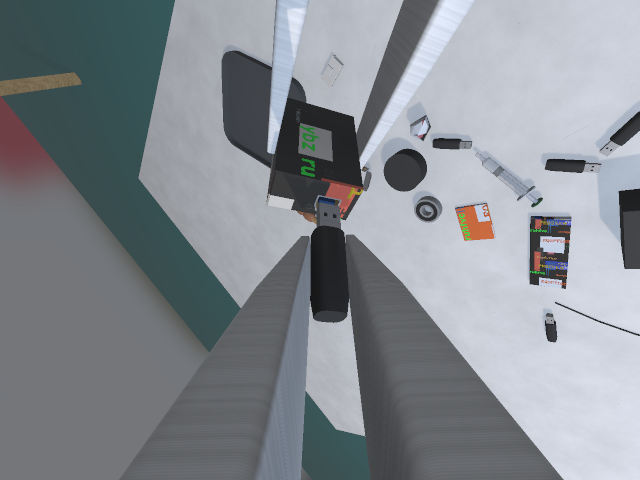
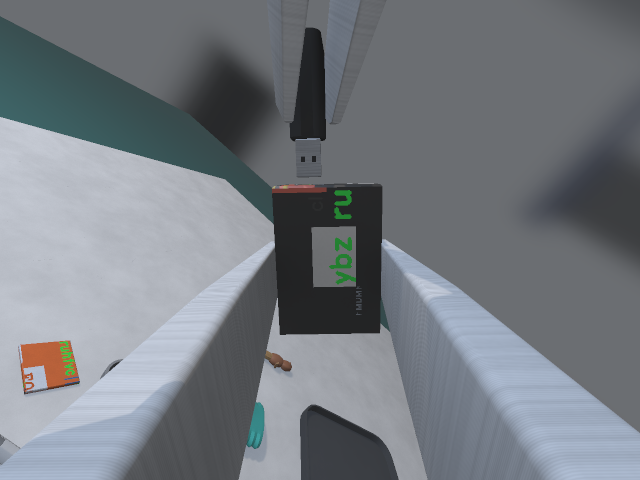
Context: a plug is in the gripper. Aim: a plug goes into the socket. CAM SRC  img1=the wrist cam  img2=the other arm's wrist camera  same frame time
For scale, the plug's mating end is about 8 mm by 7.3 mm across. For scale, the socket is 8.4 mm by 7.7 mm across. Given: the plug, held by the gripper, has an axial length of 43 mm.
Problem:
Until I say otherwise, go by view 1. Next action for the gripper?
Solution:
It's lined up and straight, so guide it straight in.
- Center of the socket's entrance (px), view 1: (326, 204)
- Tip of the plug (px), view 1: (326, 209)
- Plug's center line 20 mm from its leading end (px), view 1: (328, 253)
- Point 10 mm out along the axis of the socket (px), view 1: (327, 224)
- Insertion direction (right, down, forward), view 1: [-0.02, -0.81, 0.59]
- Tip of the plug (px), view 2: (309, 177)
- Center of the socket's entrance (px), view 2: (309, 184)
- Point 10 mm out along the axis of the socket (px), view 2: (308, 154)
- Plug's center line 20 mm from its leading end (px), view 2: (307, 114)
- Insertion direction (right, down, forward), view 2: [0.02, 0.98, 0.20]
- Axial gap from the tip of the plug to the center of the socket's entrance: 2.5 mm
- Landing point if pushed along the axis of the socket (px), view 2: (309, 184)
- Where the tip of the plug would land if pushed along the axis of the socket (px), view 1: (326, 205)
